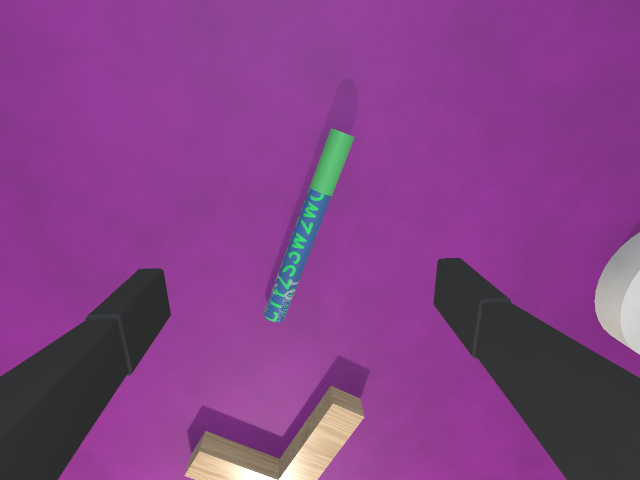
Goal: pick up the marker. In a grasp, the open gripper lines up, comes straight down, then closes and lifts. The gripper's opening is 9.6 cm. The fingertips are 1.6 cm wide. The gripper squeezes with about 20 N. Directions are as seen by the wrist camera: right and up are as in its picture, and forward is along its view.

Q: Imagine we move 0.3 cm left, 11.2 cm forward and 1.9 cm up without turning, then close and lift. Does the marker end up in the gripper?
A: No
